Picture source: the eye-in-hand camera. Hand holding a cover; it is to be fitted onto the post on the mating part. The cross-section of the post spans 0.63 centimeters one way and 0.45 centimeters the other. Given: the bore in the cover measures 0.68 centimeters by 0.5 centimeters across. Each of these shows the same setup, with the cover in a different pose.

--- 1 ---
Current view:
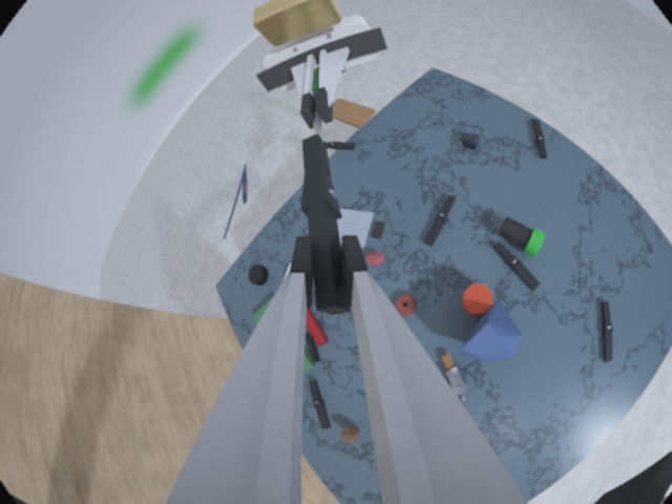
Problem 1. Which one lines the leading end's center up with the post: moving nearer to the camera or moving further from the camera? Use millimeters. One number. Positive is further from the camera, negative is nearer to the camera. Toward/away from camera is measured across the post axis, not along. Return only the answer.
8
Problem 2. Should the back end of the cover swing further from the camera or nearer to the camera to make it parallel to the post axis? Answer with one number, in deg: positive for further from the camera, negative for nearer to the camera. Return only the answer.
0
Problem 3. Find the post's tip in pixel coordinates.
(317, 129)
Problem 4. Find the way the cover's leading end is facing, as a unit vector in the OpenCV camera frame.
[-0.13, -0.91, 0.39]
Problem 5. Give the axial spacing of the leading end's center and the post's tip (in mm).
24 mm

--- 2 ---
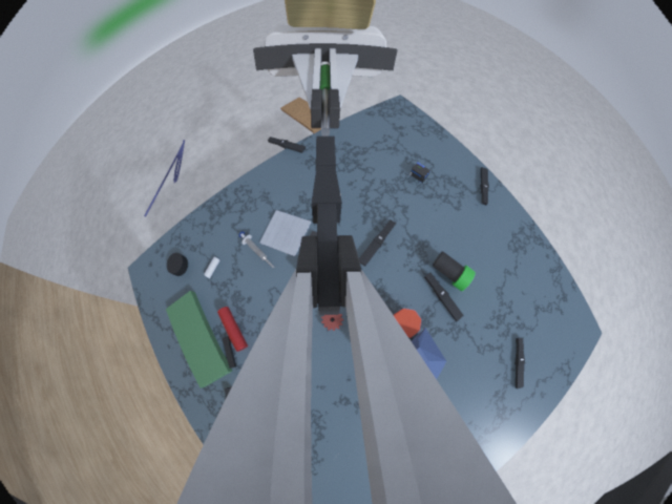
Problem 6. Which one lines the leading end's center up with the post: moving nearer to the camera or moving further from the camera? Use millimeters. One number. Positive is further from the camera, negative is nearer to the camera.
0
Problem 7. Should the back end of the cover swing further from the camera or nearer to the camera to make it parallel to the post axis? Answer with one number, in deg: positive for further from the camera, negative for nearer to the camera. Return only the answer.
0
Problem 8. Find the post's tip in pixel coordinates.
(325, 132)
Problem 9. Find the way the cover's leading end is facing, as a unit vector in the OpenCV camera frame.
[-0.04, -0.92, 0.40]
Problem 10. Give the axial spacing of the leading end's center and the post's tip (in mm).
10 mm

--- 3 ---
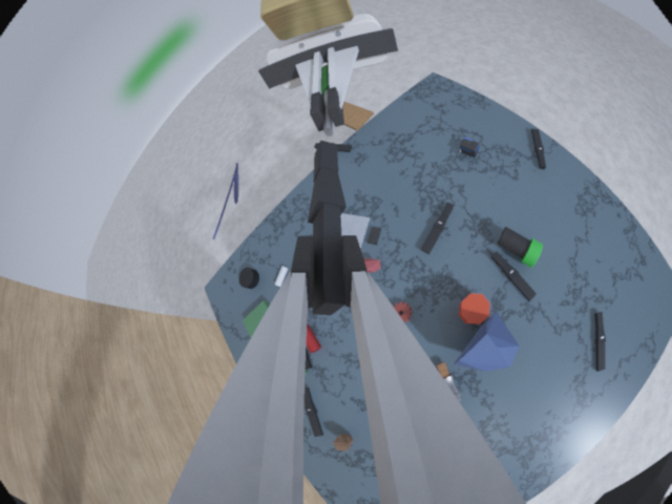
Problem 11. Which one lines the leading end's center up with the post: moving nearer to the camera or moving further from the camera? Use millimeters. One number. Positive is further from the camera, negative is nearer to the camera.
-3
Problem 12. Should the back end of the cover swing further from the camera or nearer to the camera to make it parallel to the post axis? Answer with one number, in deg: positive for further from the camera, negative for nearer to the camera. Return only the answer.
4
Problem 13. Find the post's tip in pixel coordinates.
(328, 132)
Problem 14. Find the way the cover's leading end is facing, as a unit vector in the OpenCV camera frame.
[-0.04, -0.89, 0.46]
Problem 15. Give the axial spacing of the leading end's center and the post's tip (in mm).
12 mm

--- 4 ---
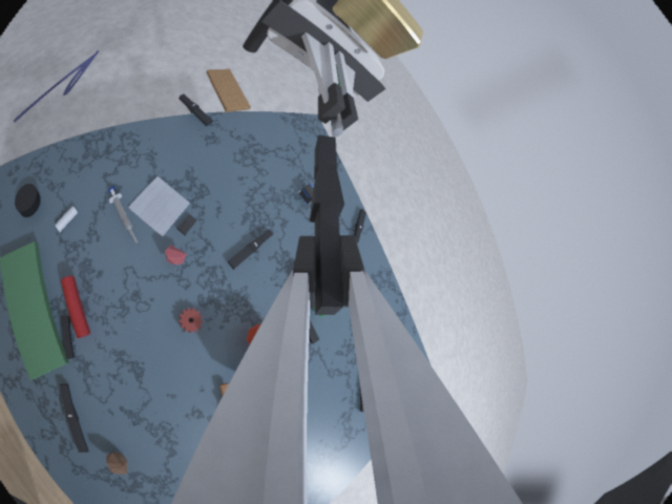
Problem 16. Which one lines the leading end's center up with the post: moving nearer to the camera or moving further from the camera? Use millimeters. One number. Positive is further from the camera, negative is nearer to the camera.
-6
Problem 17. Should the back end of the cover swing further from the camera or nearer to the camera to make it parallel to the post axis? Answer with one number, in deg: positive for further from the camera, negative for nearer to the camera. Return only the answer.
0
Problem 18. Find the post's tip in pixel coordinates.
(337, 132)
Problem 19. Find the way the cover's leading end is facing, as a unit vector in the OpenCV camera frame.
[-0.04, -0.92, 0.40]
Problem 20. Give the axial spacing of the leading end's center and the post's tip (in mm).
0 mm

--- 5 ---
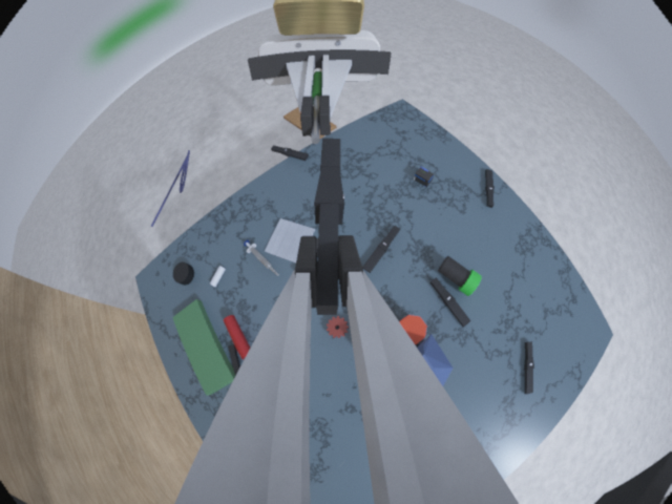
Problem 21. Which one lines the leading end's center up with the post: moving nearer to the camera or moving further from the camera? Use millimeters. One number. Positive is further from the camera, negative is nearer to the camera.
0
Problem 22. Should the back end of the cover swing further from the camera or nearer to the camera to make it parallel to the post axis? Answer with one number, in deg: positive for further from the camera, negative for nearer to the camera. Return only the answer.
0
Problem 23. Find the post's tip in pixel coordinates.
(315, 139)
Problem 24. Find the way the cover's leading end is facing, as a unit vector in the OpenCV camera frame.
[0.00, -0.90, 0.43]
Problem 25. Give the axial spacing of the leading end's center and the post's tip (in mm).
7 mm

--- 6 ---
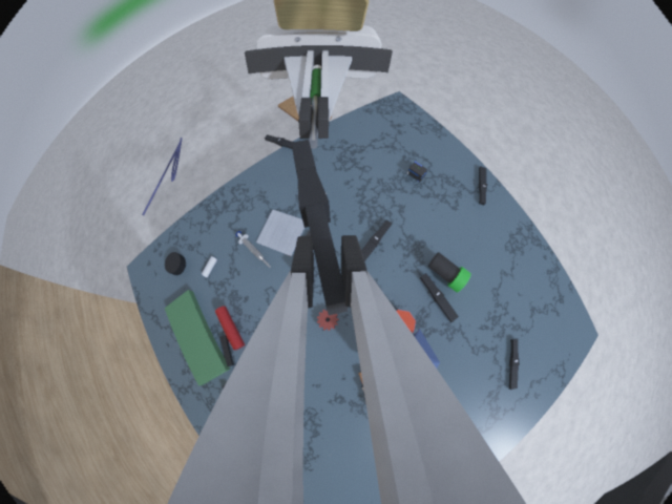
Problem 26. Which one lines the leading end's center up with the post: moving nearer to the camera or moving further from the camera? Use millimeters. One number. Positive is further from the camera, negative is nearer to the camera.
0
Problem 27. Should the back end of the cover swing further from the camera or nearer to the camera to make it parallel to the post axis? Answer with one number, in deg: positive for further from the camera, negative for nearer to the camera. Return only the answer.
5
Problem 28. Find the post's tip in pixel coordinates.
(313, 144)
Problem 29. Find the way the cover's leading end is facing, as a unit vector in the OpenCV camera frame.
[-0.23, -0.88, 0.42]
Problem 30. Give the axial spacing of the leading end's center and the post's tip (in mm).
4 mm

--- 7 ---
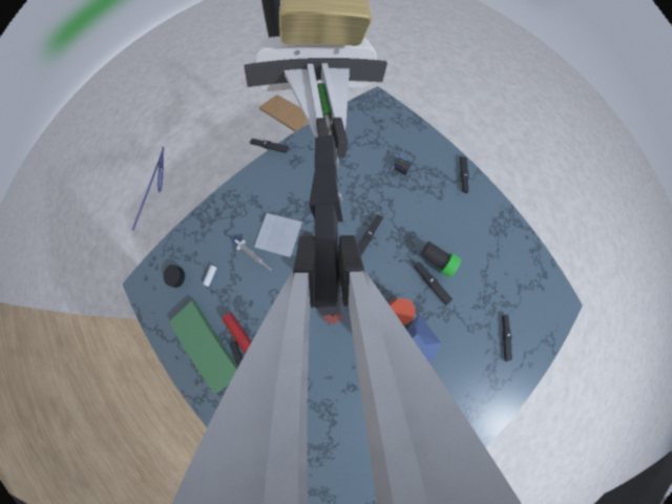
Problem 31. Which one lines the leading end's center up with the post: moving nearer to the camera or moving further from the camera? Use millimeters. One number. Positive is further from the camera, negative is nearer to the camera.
21
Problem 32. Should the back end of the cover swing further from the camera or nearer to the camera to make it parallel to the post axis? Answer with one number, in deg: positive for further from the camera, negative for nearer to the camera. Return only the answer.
5
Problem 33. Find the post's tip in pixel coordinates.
(335, 165)
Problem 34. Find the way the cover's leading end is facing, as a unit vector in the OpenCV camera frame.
[-0.04, -0.92, 0.40]
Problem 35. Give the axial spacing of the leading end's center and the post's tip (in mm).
1 mm

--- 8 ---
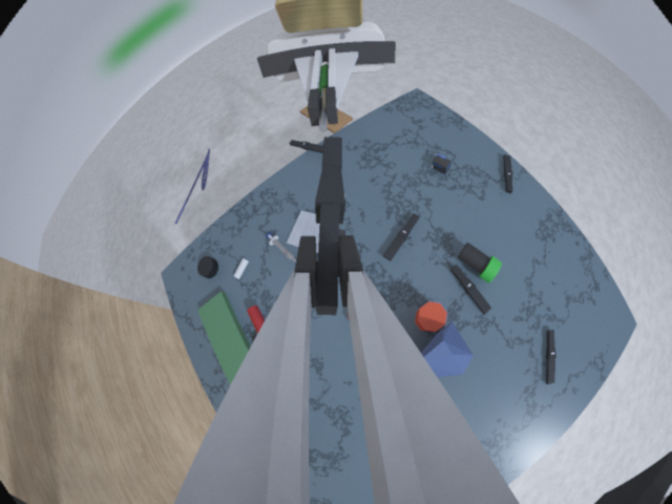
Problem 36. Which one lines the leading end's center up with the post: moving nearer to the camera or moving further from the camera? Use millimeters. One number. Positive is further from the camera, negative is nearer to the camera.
2
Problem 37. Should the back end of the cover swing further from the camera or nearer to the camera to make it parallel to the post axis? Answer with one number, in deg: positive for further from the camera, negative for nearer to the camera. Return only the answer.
1
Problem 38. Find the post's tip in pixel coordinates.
(322, 128)
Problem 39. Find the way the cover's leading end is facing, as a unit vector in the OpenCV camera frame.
[0.01, -0.91, 0.42]
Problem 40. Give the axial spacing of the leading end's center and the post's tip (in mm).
17 mm
